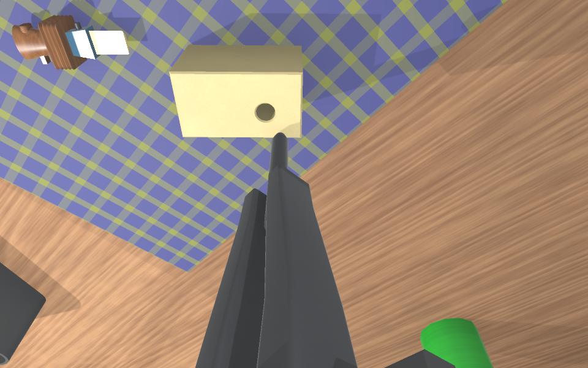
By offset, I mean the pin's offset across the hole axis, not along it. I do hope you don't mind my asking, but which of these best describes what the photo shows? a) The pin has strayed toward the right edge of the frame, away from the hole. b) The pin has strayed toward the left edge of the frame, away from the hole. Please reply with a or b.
a
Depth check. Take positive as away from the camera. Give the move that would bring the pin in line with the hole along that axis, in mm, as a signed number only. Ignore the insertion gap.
-13.5
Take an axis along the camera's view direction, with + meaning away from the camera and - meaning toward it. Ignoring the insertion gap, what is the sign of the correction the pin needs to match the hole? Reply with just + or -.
-
